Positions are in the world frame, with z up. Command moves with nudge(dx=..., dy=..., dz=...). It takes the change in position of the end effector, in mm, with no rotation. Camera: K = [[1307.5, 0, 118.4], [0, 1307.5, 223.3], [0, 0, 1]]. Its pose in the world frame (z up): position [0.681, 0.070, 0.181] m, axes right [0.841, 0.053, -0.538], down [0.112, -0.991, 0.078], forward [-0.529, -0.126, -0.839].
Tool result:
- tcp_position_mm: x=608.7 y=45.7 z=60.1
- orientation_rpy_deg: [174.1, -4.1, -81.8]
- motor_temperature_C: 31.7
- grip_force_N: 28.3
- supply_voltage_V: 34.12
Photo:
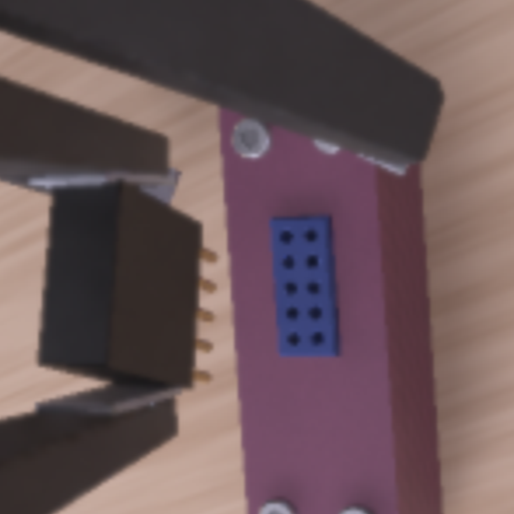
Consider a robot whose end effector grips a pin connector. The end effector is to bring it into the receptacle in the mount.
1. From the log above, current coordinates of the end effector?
x=608.7 y=45.7 z=60.1
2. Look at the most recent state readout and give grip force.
28.3 N
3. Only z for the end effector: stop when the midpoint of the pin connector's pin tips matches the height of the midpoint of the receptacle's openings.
nudge(dx=0.0, dy=0.0, dz=-29.7)
